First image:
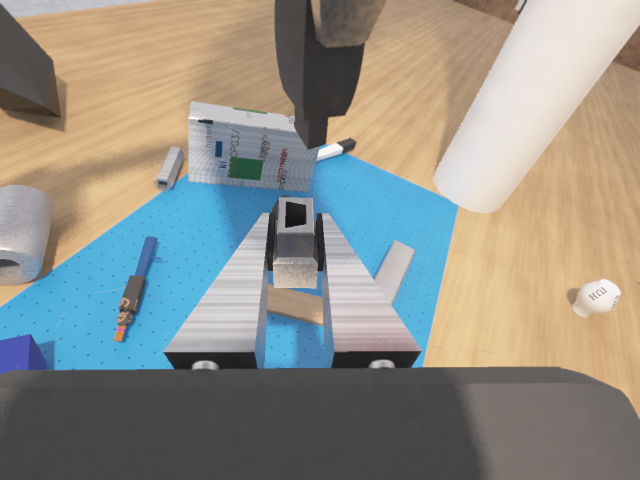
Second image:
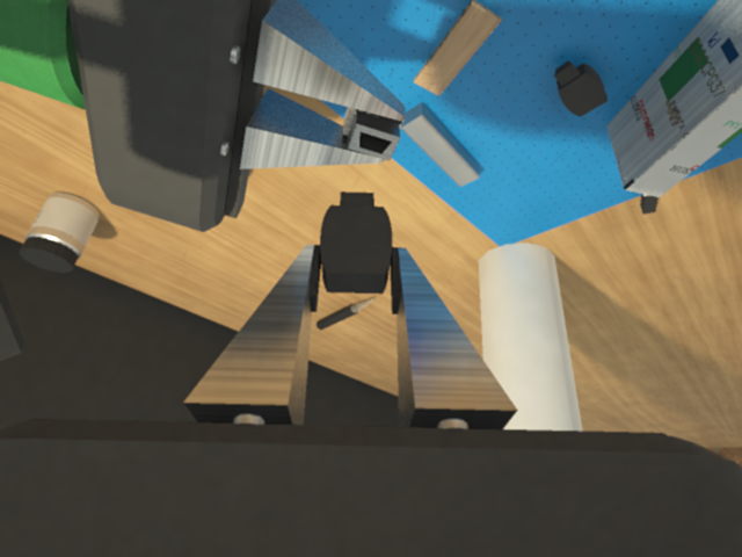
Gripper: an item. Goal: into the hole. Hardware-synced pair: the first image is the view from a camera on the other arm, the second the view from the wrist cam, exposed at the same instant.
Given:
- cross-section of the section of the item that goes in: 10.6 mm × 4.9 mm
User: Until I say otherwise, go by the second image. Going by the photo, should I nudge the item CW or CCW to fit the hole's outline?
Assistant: Nudge it 17° CW.
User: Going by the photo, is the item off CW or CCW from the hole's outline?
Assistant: It's off 17° CCW.
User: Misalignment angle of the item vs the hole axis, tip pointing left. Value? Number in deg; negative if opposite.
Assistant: 0
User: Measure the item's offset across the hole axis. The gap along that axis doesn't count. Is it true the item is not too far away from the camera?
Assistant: No
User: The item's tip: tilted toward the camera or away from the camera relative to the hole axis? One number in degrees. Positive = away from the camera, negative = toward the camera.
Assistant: -1
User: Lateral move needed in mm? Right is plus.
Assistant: 5.4 mm
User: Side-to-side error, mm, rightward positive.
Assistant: -5.4 mm
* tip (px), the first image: [310, 138]
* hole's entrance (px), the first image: [295, 214]
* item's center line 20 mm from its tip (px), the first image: [315, 46]
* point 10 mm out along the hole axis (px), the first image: [296, 186]
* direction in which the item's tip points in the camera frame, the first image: [-0.05, 0.72, 0.69]
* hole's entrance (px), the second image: [373, 143]
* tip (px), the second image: [357, 197]
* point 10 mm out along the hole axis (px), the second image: [373, 160]
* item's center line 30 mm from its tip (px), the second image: [355, 270]
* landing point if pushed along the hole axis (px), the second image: [358, 147]
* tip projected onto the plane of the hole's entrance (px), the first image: [307, 224]
